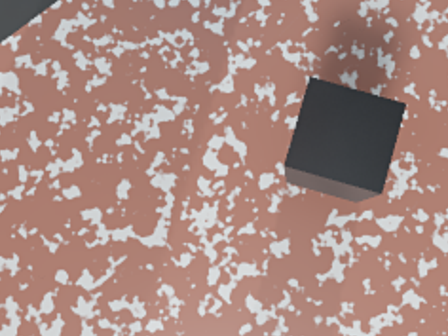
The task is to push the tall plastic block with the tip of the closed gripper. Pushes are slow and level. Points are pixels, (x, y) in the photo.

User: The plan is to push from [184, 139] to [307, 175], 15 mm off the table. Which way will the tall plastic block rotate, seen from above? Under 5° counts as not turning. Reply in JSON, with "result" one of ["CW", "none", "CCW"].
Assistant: {"result": "CCW"}
